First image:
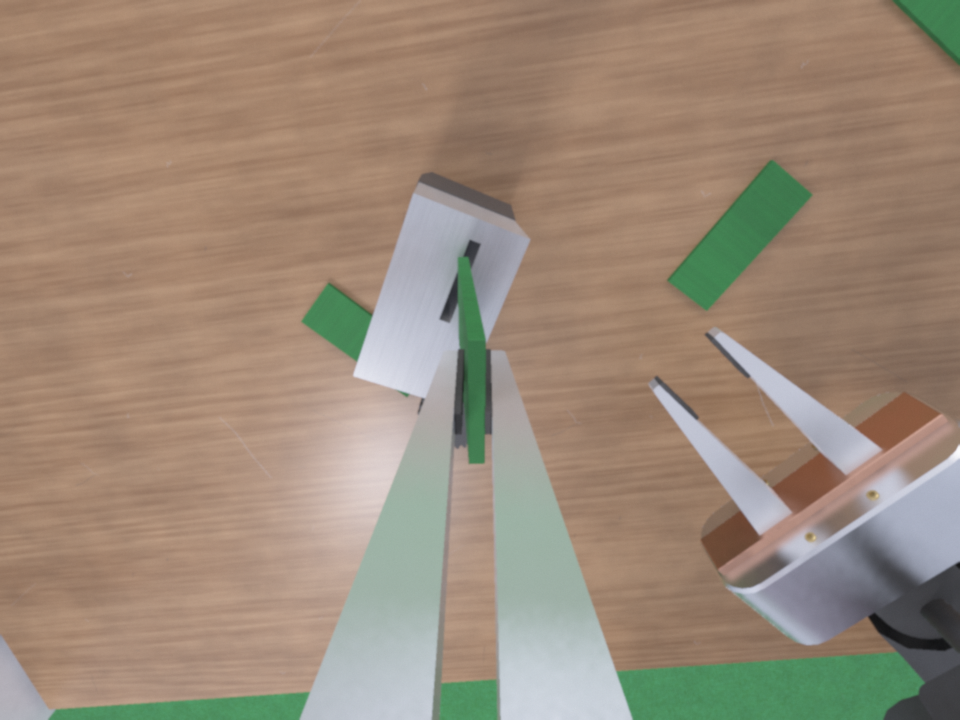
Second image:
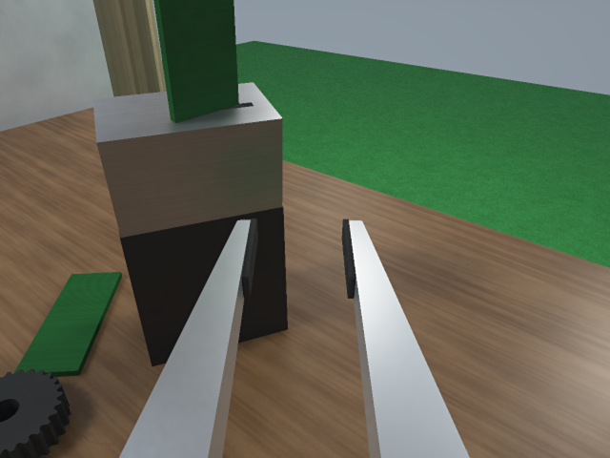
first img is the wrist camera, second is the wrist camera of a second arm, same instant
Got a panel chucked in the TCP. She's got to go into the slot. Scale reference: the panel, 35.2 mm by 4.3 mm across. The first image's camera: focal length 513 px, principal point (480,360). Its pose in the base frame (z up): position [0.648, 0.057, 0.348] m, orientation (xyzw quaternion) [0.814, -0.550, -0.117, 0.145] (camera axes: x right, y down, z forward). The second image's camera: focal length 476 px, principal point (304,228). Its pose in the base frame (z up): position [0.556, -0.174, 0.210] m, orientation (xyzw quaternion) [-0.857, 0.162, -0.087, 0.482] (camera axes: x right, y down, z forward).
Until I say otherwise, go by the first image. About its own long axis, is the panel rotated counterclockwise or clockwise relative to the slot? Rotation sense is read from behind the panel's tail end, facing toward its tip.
Counterclockwise
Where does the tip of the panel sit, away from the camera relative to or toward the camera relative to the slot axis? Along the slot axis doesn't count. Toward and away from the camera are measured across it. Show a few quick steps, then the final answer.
The first image: tip at (463,299), slot at (459,282)
The second image: tip at (206,112), slot at (216,108)
Let g be the gap along the axis, d the offset away from the first image's camera, and s the offset to the right in the first image
s ≈ 0.7 mm
In the first image it looks 6.9 mm out along the axis: 0.26 g + 0.97 d - 0.01 s = 6.9
In the second image it looks -1.7 mm out along the axis: 0.92 g - 0.24 d - 0.3 s = -1.7
Solving: g = 0.2 mm, d = 7.1 mm
Answer: Away
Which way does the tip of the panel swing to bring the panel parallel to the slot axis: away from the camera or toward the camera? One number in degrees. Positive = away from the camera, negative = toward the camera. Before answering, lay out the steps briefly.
If it were straight, the panel would be seen about 17° from end-on
It's seen about 17° from end-on
Its tail end leans 17 - 17 = 0°
Answer: 0
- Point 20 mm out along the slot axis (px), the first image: (461,296)
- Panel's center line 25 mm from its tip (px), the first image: (465,318)
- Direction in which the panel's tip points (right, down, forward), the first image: [-0.07, -0.39, 0.92]
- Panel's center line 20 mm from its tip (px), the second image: (202,70)
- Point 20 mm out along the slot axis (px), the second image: (213,66)
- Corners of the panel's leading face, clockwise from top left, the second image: (170,120), (233,102), (239,105), (175,123)
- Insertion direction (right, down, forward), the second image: [-0.03, 0.80, 0.60]
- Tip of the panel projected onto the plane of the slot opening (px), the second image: (206,113)
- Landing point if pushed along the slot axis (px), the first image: (463,299)
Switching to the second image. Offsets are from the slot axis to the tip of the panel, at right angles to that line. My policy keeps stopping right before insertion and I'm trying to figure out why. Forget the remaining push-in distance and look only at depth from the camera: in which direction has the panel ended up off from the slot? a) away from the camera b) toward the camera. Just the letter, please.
b
